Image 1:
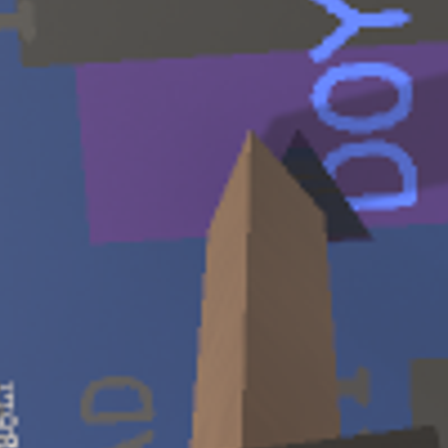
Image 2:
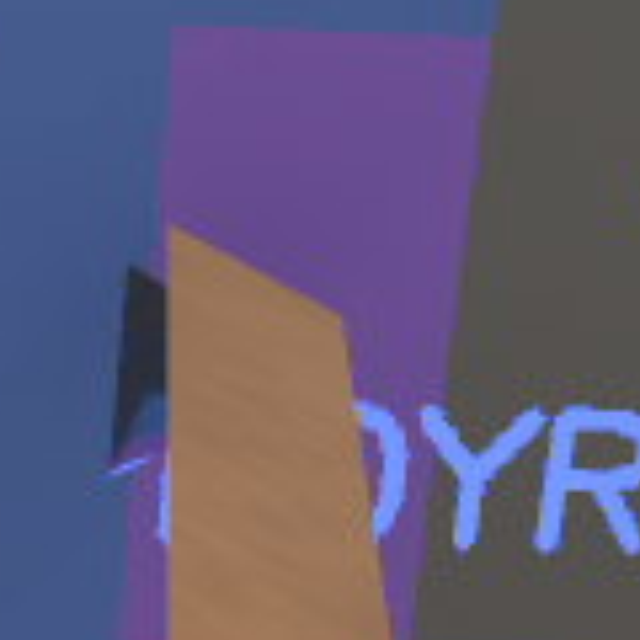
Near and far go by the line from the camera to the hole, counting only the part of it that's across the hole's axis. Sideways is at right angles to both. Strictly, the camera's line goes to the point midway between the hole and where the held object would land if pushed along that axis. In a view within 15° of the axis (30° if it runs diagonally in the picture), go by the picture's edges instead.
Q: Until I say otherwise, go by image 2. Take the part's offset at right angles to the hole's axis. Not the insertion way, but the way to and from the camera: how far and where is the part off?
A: 2.9 mm too close to the camera

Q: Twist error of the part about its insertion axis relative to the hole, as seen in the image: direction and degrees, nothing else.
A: counterclockwise 5.2°

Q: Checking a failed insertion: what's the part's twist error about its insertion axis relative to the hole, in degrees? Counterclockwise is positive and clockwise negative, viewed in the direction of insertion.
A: 5.2°

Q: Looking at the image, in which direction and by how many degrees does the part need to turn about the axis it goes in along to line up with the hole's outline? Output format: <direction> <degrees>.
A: clockwise 5.2

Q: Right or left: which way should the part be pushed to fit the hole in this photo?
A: It should be pushed to the left.

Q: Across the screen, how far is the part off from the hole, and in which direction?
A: 3.5 mm to the right

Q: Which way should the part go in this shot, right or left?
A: It should go left.

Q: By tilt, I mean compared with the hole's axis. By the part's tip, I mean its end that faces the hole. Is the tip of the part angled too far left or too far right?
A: Too far right

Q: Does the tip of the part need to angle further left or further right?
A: Further left

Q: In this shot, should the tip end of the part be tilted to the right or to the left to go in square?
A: It should be tilted to the left.

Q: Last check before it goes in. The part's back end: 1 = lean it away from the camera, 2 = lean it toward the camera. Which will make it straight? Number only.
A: 1

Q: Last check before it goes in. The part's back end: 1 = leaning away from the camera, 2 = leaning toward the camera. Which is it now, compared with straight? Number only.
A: 2
